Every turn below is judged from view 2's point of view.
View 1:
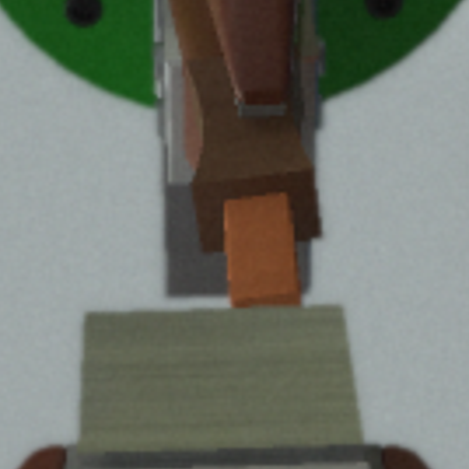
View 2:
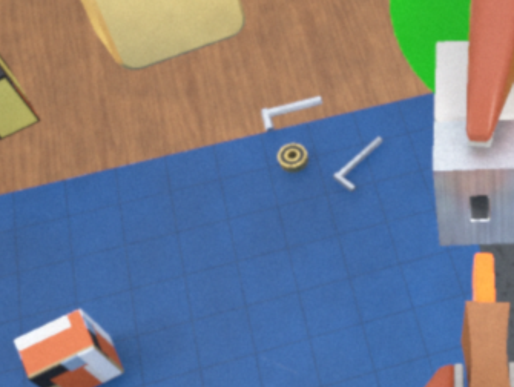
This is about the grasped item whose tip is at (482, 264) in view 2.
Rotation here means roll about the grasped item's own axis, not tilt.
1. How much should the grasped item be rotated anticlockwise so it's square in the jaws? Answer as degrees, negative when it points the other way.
7
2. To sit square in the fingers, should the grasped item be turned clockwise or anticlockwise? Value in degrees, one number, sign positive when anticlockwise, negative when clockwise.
7
